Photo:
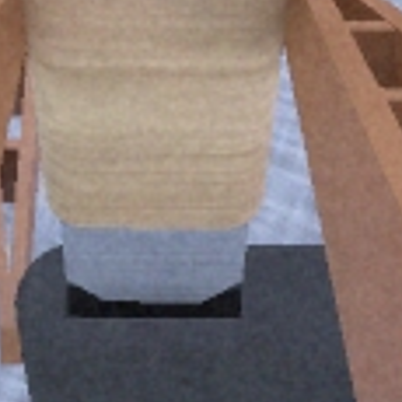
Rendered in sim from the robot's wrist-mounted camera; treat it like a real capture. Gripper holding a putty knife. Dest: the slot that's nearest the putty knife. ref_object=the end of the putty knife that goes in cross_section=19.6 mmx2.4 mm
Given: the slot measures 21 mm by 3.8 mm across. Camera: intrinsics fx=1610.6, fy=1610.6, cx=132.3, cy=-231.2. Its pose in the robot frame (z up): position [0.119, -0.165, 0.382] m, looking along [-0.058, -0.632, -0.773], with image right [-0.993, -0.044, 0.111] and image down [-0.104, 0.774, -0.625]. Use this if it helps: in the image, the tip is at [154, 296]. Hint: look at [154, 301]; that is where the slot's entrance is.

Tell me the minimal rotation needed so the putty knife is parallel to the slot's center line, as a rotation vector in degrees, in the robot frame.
[0, 0, 0]
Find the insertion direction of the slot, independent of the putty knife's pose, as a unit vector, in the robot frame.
[-0.12, 0.00, -0.99]
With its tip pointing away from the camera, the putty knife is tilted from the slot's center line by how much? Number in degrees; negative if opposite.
0
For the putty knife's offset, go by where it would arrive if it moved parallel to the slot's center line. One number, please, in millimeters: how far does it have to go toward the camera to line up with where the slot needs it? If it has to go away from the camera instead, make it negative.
-2.3 mm
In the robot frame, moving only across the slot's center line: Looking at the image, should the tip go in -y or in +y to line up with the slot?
-y
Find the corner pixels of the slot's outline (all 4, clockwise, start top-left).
[67, 285], [241, 286], [242, 317], [66, 316]
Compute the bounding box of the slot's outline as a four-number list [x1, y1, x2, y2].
[66, 285, 242, 317]
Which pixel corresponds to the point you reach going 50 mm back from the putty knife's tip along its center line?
[154, 90]
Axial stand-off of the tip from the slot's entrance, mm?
7.5 mm
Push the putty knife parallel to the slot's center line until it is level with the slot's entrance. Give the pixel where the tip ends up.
[153, 320]
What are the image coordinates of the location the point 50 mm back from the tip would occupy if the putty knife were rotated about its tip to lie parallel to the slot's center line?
[155, 88]
